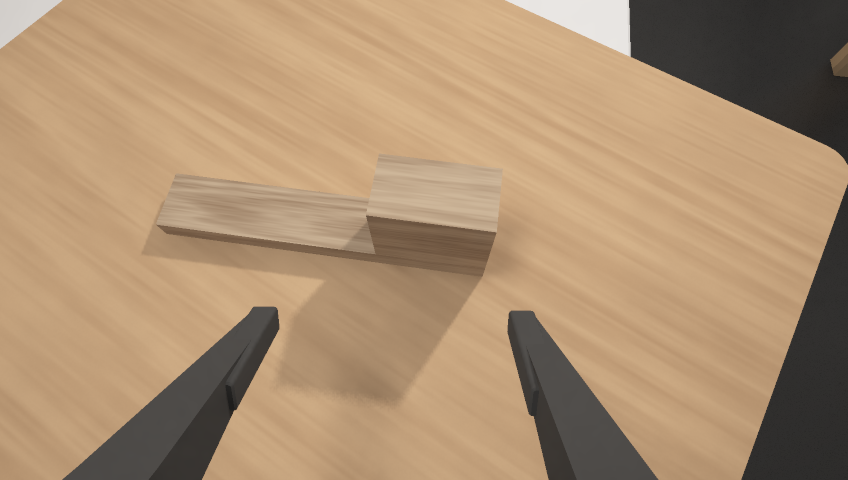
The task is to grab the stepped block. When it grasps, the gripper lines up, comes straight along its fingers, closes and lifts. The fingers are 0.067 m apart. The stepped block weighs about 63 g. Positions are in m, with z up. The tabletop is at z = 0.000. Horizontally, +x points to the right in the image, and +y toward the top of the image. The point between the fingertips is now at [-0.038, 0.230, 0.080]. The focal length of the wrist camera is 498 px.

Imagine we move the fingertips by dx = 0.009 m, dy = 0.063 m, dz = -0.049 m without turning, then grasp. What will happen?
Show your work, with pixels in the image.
Open fingertips: [347, 204] and [502, 206]
Their height above the table: 0.031 m
Way in: clear.
The fingers overlap it by 0.029 m from their tips.
Width at the pads: 0.052 m
Once gripped, the pads press on it head-on.
Weight: about 63 g
Center of mass: [382, 219]
The pads can hold that.
Answer: It's held firmly, and lifts cleanly.

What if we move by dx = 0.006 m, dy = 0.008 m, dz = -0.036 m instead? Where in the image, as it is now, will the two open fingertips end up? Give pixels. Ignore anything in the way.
[325, 321] and [508, 324]

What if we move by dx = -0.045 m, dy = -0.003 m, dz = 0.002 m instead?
[119, 326] and [352, 330]
